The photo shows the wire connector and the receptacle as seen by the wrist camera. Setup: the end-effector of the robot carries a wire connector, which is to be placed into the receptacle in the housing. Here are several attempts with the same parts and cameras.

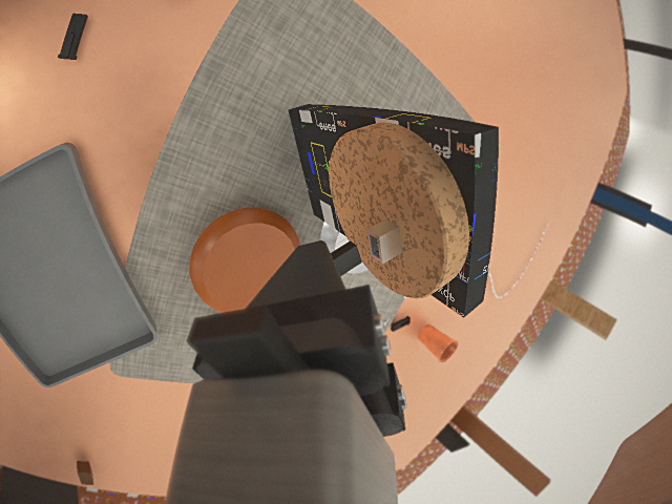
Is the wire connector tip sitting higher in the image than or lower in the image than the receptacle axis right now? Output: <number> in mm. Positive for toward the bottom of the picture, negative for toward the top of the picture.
-2
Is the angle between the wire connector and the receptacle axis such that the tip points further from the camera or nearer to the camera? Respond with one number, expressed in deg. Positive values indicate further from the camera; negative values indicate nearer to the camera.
-6
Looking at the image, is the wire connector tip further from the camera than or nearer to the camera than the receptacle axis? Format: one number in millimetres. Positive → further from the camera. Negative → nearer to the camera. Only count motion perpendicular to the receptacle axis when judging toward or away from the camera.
2
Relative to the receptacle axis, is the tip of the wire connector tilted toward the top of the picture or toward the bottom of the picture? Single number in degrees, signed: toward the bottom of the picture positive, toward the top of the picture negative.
-5
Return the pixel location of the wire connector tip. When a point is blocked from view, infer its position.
(356, 251)
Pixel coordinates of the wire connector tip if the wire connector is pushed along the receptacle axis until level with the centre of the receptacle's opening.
(370, 244)

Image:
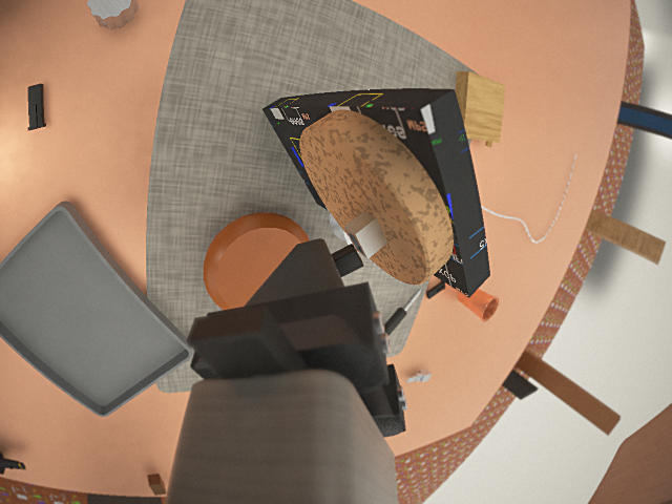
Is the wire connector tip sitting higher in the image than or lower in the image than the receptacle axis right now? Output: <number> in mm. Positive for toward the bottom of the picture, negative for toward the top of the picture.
4
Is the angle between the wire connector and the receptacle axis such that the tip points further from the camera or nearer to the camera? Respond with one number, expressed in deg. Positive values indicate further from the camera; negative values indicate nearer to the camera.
-18
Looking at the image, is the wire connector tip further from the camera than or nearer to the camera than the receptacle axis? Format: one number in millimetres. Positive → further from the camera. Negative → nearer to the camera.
0
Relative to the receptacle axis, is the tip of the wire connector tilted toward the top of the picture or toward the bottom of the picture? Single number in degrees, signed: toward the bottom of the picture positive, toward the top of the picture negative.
12
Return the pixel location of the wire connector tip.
(358, 254)
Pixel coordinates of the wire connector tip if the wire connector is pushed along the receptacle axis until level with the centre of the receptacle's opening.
(362, 251)

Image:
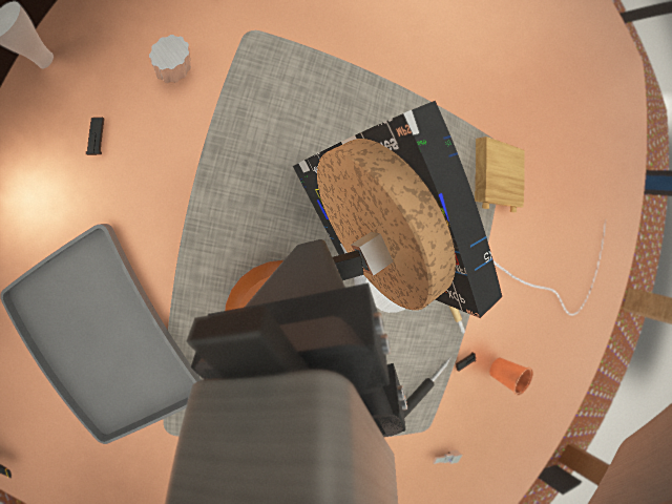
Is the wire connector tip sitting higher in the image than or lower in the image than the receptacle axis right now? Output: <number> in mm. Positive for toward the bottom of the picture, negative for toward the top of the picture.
1
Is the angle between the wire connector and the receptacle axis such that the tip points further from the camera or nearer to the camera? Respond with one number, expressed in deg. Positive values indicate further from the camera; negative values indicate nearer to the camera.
-10
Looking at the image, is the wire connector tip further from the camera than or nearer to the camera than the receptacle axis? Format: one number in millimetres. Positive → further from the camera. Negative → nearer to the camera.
-2
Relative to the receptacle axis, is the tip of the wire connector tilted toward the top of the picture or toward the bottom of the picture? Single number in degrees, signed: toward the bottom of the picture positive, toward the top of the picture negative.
18
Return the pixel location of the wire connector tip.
(361, 262)
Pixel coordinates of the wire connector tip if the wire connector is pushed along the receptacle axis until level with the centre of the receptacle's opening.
(363, 260)
